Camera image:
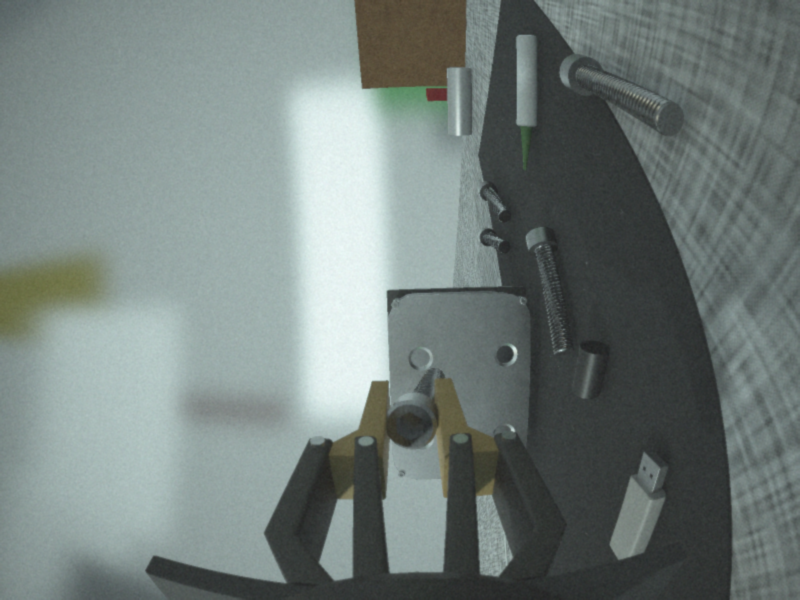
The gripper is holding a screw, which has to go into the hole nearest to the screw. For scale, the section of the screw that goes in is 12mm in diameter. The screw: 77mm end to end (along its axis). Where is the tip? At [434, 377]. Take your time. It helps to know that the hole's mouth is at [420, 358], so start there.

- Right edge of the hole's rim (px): [430, 358]
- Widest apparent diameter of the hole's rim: 19 px
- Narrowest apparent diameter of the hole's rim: 18 px
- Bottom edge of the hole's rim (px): [420, 367]
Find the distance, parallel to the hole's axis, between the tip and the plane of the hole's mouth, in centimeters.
Unclear when looking along the axis: probably 2.20 to 4.80 cm. A look from the side would help.
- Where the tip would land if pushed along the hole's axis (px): [430, 361]
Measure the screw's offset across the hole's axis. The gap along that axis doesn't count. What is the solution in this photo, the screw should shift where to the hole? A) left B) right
A
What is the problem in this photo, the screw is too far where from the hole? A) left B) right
B
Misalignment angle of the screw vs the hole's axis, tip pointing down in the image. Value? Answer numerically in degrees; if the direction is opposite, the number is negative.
1
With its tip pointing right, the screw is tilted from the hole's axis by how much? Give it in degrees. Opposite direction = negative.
10
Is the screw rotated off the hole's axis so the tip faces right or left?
Right
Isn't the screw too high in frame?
No
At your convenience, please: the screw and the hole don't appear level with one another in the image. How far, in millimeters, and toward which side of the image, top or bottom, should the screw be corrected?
Toward the top, 1.7 mm
